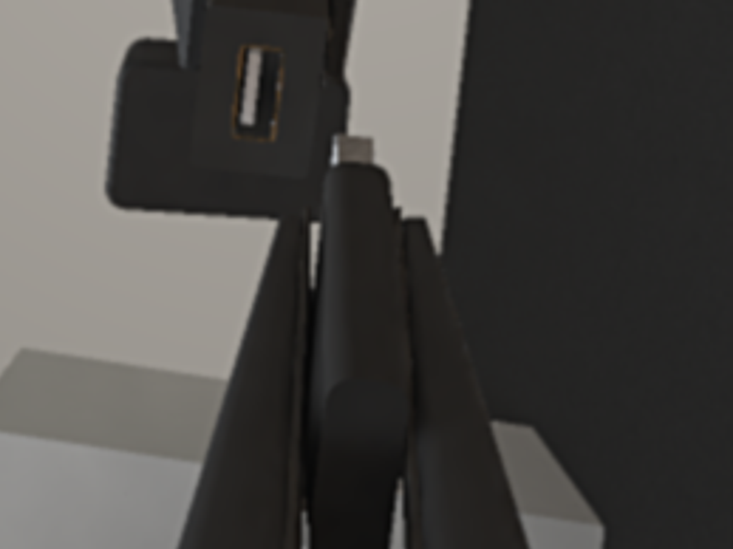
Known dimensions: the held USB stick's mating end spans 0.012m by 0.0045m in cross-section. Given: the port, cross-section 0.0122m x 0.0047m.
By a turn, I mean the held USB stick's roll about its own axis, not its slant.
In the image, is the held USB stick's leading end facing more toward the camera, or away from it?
away

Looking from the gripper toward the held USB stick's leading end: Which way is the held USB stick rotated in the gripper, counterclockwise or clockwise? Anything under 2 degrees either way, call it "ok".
clockwise

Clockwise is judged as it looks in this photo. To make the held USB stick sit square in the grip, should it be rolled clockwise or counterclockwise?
counterclockwise
